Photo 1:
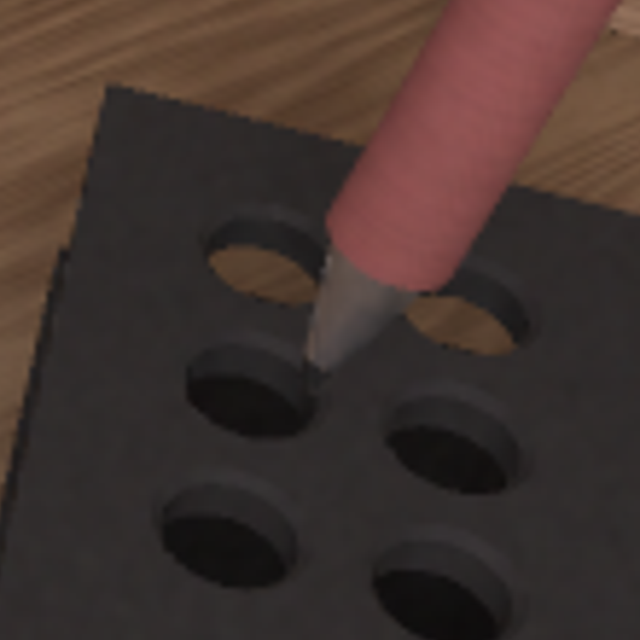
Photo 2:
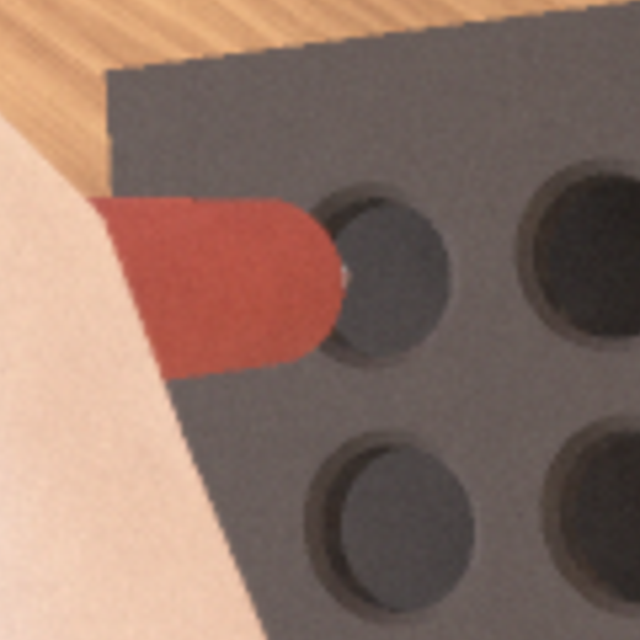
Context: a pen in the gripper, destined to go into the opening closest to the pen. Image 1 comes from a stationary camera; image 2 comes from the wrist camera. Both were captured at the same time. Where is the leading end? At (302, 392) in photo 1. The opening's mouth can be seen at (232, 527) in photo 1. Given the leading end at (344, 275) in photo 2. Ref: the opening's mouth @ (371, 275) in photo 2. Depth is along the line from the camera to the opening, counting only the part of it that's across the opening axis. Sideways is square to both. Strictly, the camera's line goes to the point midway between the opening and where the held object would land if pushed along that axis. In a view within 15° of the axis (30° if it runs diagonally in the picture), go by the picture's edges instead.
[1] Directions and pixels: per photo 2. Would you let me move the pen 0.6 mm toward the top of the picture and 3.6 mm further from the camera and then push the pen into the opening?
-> Not yet. Tilt the pen's tail end 6.3° toward the top of the picture and 6.3° further from the camera, pivoting on its leading end. Then make that move, and guide it straight in.
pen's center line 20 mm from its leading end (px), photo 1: (410, 209)
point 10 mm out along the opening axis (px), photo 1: (263, 444)
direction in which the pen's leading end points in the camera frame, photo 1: [-0.24, 0.73, 0.64]
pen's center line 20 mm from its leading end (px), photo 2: (246, 282)
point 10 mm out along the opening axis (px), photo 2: (318, 258)
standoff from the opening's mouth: 13.5 mm
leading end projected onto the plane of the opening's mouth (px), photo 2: (415, 297)
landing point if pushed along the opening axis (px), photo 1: (258, 506)
